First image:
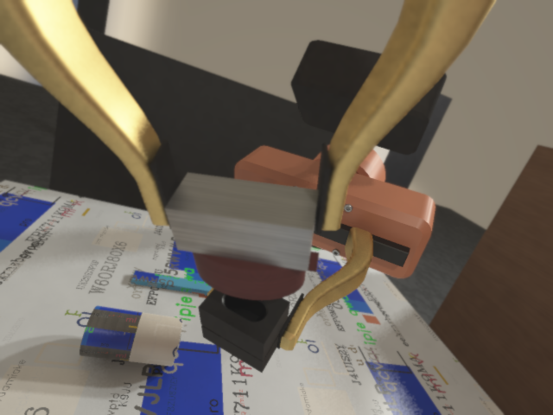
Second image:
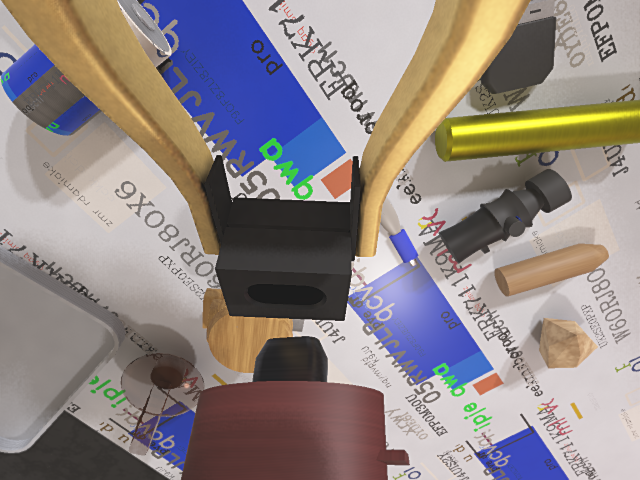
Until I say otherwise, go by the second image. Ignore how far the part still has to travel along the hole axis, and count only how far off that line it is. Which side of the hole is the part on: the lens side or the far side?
the lens side

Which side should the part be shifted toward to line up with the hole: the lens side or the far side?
the far side

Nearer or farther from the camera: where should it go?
farther

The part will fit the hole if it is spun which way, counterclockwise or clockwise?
clockwise

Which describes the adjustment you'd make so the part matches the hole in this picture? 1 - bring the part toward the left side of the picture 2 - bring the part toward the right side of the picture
1

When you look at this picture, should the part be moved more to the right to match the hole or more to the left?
left

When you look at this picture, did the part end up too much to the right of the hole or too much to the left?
right

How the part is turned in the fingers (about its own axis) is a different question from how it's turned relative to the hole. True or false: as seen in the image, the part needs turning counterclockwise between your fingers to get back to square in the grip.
True

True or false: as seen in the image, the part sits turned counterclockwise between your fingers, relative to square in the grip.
False

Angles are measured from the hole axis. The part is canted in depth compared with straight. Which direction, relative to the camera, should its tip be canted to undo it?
Away from the camera
